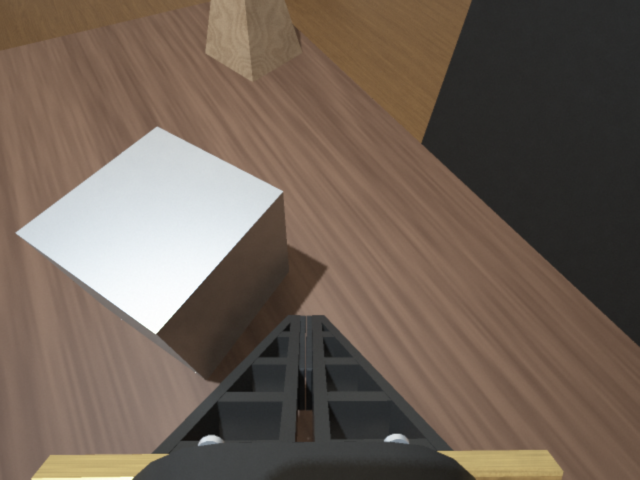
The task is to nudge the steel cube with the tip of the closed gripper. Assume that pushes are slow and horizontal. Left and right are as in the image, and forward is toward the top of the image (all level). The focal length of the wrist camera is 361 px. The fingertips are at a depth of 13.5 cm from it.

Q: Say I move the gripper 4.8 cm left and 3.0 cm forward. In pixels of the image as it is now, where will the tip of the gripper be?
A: (191, 259)

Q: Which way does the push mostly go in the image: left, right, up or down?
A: left

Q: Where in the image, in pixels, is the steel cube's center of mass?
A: (182, 256)

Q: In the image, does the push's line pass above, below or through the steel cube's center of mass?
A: Through it

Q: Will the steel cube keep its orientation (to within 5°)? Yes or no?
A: Yes

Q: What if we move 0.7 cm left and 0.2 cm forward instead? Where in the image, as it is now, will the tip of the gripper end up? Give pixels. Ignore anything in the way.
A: (286, 326)

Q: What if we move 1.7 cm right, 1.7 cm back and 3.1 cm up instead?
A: (365, 355)
